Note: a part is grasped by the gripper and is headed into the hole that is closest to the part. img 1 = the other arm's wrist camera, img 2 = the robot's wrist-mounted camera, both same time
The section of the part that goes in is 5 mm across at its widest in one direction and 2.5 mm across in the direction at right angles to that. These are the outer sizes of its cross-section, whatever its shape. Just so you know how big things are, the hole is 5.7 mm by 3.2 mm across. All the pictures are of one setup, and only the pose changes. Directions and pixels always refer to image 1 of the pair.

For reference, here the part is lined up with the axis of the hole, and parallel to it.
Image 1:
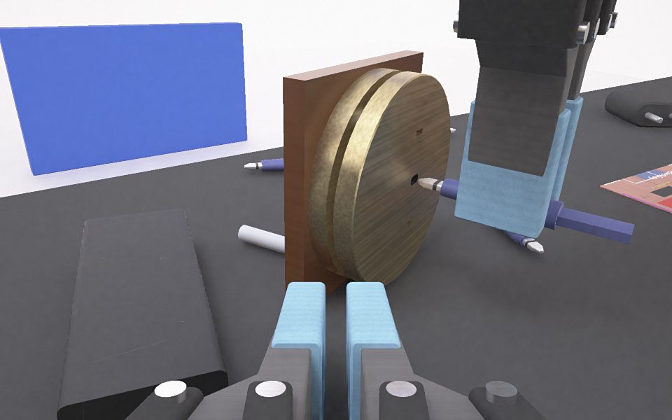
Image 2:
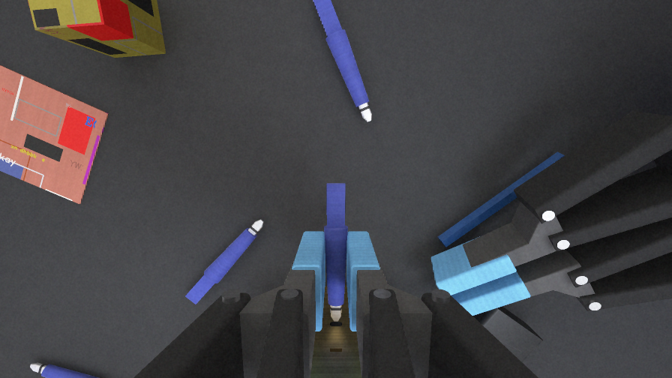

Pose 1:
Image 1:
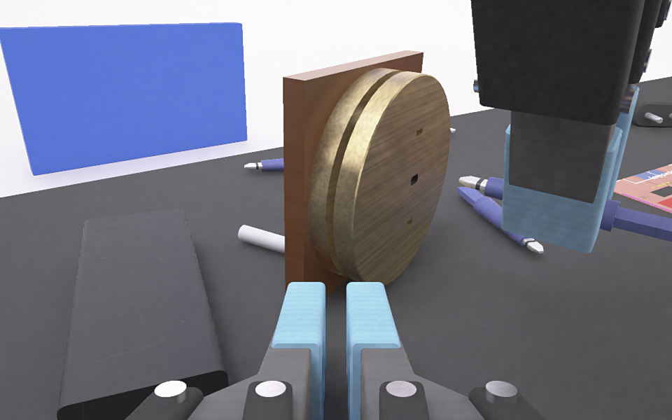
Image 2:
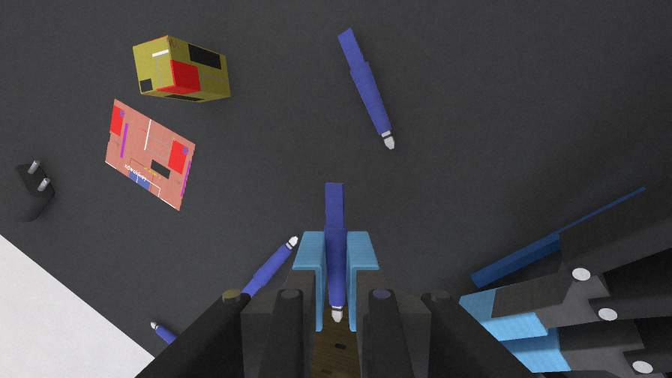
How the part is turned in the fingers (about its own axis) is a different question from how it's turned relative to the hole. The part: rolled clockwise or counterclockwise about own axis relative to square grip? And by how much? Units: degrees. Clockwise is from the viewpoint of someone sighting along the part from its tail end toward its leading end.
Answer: Clockwise, 18°
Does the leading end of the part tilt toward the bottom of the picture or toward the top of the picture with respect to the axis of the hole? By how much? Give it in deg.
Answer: 0°
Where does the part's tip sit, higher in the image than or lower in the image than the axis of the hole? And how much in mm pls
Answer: Higher, 3.6 mm
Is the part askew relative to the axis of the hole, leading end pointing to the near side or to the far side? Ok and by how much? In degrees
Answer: 0°
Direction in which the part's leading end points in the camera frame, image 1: [-0.84, -0.26, 0.48]

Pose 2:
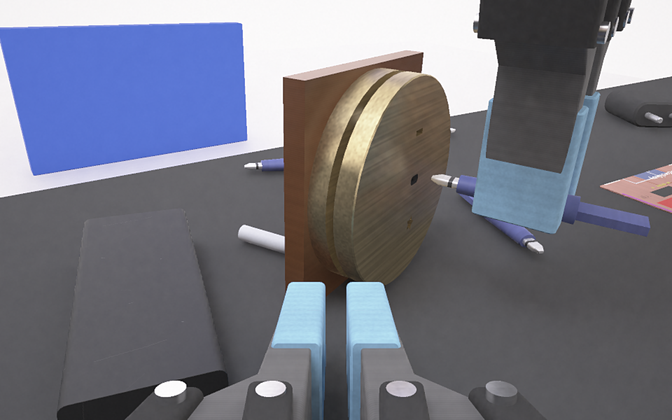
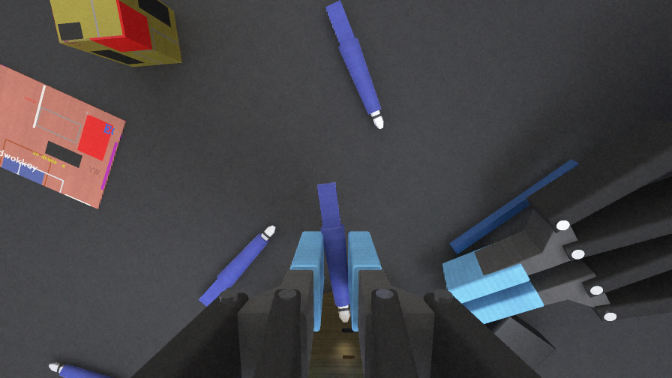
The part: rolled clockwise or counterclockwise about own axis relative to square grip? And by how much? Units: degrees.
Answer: 0°
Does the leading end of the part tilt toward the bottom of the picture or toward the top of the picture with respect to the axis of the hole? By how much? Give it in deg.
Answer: Down, 1°
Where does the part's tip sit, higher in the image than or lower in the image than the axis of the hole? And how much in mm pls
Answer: Higher, 2.1 mm
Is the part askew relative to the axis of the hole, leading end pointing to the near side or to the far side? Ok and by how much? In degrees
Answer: Near side, 8°
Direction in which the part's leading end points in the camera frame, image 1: [-0.90, -0.24, 0.36]
